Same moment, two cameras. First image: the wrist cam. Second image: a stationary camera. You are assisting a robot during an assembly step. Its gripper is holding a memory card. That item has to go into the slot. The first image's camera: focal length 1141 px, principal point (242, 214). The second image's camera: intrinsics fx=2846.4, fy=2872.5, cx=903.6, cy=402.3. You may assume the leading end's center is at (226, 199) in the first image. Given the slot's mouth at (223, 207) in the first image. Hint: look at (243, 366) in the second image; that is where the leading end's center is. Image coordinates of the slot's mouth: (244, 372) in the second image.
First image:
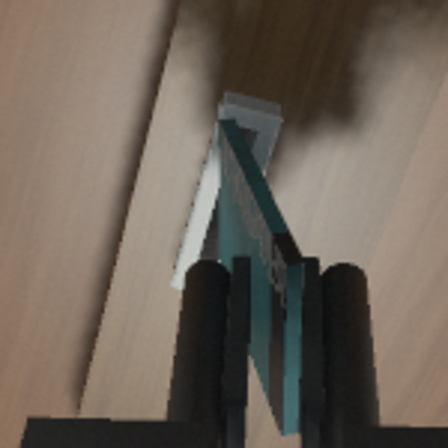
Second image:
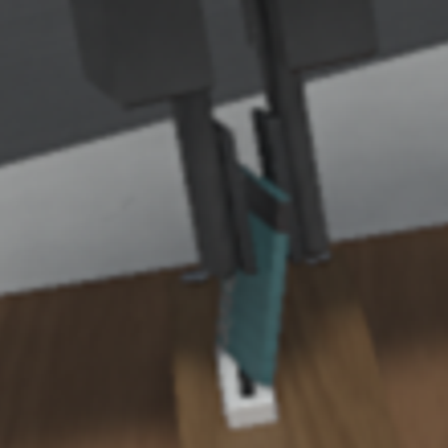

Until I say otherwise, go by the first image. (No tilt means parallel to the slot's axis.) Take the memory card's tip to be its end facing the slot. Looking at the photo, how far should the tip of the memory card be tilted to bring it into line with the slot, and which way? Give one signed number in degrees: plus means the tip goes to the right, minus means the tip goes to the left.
15°
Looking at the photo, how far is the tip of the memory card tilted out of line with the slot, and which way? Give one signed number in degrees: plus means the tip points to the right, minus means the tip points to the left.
-15°
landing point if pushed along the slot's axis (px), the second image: (244, 368)
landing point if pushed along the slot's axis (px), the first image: (227, 197)
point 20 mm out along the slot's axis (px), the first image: (215, 300)
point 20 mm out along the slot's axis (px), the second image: (224, 260)
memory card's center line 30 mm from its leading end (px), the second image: (261, 193)
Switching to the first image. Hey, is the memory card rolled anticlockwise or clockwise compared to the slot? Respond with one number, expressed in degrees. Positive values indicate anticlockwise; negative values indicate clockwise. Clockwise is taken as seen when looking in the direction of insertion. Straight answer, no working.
15
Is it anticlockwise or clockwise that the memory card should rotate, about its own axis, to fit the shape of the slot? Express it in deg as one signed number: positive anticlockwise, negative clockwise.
-15
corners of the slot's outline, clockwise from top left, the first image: (237, 125), (258, 131), (211, 282), (192, 278)
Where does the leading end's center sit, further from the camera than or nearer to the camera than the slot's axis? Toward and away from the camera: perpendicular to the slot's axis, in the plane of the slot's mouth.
nearer
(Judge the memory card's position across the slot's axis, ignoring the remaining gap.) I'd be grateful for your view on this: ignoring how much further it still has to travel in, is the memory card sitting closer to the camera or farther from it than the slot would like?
closer
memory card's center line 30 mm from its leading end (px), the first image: (287, 342)
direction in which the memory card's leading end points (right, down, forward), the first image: [-0.23, -0.53, 0.81]
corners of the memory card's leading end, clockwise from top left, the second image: (216, 346), (227, 346), (272, 387), (259, 387)
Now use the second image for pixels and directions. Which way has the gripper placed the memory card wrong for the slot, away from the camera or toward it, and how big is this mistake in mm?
Away from the camera, 2 mm.
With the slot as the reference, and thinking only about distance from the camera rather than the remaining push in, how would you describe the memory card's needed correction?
Closer to the camera
